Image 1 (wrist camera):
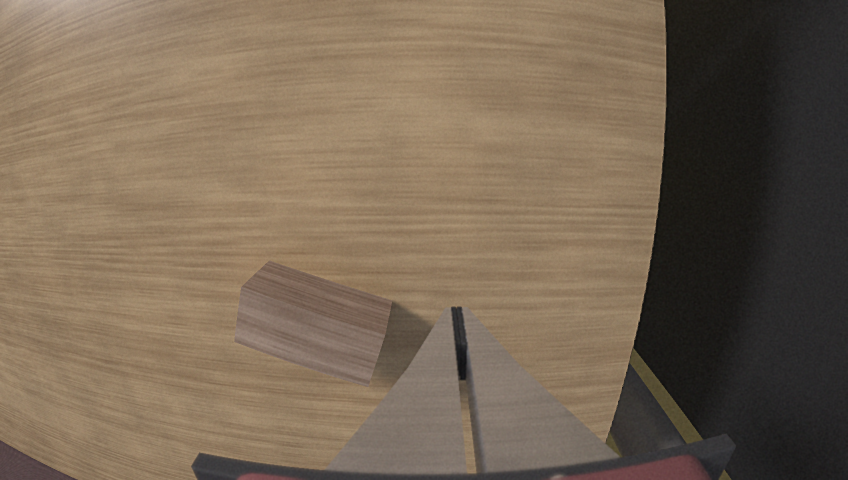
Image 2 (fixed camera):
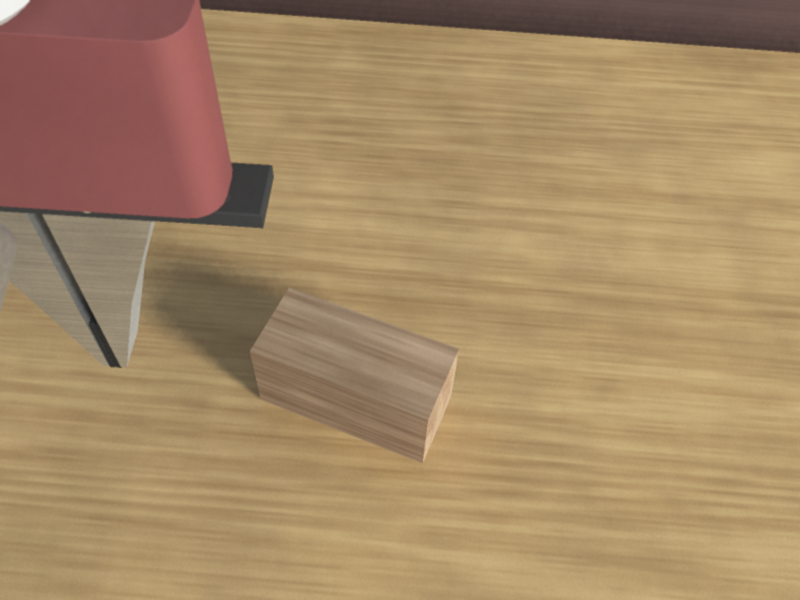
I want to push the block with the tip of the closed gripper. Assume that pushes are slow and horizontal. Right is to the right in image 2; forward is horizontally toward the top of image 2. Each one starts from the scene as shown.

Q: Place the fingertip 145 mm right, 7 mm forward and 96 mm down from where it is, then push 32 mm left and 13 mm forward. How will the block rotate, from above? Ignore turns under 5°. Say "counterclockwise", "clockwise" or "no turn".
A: no turn

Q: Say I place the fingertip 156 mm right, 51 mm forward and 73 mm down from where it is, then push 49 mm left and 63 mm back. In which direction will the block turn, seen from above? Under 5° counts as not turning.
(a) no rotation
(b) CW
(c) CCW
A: b

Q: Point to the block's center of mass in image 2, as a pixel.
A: (355, 375)
